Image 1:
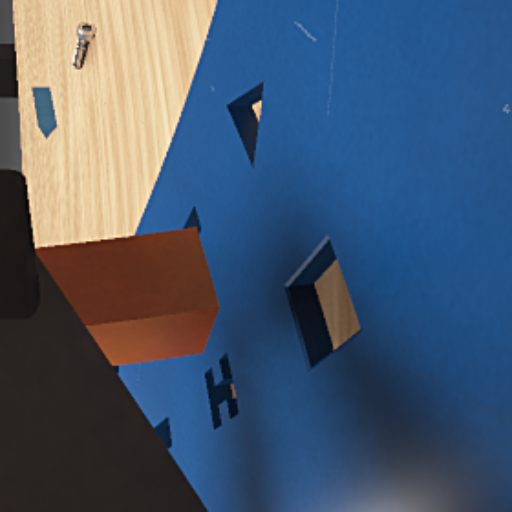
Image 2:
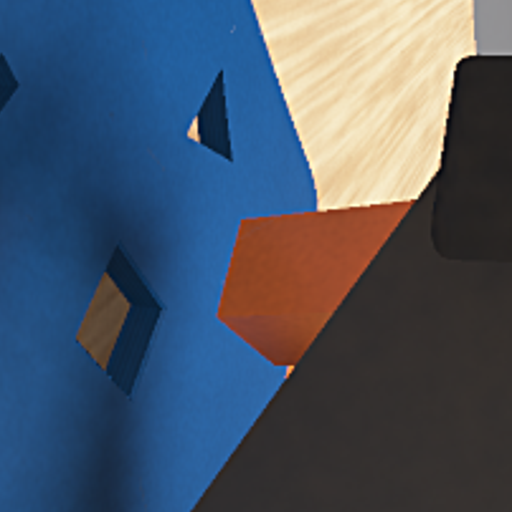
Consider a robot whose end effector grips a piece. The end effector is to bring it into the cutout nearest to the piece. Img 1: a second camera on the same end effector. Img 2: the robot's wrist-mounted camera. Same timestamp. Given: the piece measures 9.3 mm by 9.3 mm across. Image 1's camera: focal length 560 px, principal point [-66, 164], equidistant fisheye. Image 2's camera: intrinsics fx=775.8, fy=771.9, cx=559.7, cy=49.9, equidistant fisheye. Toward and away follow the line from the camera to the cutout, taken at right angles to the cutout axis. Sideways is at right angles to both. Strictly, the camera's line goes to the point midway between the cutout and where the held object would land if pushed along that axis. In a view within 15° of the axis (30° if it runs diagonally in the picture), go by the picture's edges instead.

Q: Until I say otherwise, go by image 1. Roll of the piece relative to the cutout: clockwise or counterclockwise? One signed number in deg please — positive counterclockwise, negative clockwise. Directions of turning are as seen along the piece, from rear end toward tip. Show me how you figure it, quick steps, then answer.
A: Across its tip, its midline runs from [190, 254] to [210, 331]
Matched to the cutout, that would run from [191, 252] to [209, 333]
So it's rolled about 6° counterclockwise
So: 6
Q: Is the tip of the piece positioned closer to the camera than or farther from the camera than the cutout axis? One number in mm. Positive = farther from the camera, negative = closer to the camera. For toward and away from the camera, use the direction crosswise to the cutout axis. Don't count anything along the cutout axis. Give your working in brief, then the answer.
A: Image 1: tip at [200, 291], cutout at [319, 306]
Image 2: tip at [257, 294], cutout at [125, 322]
Let g be the gap along the axis, d the offset away from image 1's camera, and s the offset downward in image 1
s ≈ -2.9 mm
In image 1 it looks 11.9 mm out along the axis: 0.82 g + 0.58 d + 0.02 s = 11.9
In image 2 it looks 11.1 mm out along the axis: 0.82 g - 0.33 d - 0.46 s = 11.1
Solving: g = 12.9 mm, d = 2.4 mm
So: 2.4
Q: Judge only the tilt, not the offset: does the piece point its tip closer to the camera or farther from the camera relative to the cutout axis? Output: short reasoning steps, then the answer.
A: Tip at [200, 291]
10 mm back along its center line: [104, 305]
If it were straight, that would be at [106, 298]
The difference has a component of 3.9 px farther from the camera
At about 2.43 px/mm, that's 3.9 / 2.43 = 1.6 mm
Its rear end leans asin(1.6 / 10) = 9° that way, so its tip points closer to the camera
So: Closer
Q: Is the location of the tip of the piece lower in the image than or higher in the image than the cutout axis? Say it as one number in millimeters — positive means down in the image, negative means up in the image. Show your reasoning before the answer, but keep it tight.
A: Tip at [200, 291], cutout at [319, 306]
Gap along the axis ≈ 12.9 mm
Pushed straight in, it lands at [304, 280]
Its miss has a component of 27.0 px up in the image
Scale that way ≈ 9.45 px/mm
Offset = 27.0 / 9.45 = 2.9 mm
So: -2.9
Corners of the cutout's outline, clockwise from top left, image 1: [327, 238], [358, 329], [308, 368], [285, 287]
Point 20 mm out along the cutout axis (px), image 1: [144, 325]
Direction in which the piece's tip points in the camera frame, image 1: [0.97, -0.12, -0.19]
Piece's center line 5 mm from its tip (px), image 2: [308, 291]
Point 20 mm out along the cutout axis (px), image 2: [330, 342]
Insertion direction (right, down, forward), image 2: [-1.00, 0.03, 0.05]
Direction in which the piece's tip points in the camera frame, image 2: [-0.97, 0.17, 0.15]
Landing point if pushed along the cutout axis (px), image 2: [133, 283]
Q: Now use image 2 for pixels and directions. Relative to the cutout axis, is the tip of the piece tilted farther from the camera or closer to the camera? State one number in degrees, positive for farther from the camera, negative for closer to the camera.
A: 8
